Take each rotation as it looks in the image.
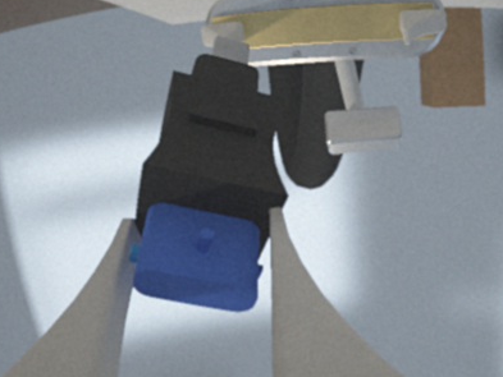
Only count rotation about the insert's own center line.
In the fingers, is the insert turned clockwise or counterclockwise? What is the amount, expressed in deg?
clockwise, 23°
